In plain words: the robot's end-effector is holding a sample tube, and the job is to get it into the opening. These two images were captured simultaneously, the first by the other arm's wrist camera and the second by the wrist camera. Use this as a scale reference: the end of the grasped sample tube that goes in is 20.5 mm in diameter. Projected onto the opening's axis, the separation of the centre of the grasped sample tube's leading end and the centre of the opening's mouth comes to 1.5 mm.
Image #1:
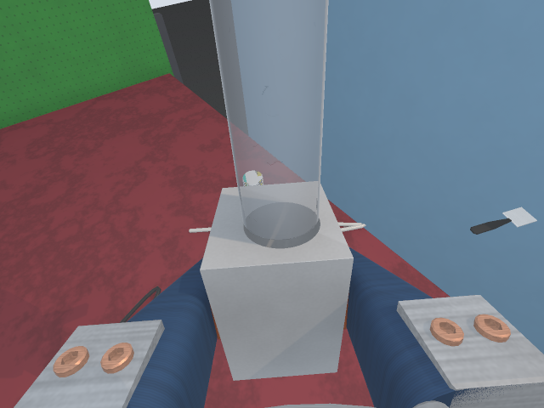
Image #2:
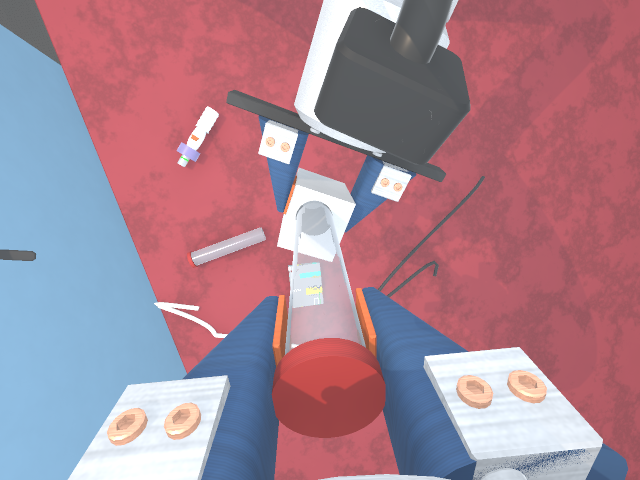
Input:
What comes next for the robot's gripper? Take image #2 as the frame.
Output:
It's lined up and straight, so guide it straight in.
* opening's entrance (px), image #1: [281, 222]
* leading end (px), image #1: [280, 217]
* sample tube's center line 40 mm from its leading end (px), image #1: [271, 44]
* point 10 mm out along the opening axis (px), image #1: [279, 190]
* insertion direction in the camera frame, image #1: [0.06, 0.85, 0.52]
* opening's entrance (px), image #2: [314, 218]
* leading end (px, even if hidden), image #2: [314, 219]
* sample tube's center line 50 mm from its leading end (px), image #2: [318, 261]
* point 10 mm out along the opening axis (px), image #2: [314, 224]
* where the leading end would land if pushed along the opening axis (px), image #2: [314, 218]
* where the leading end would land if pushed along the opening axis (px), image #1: [280, 222]
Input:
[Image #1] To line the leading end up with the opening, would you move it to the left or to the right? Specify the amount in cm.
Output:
right, 0.02 cm
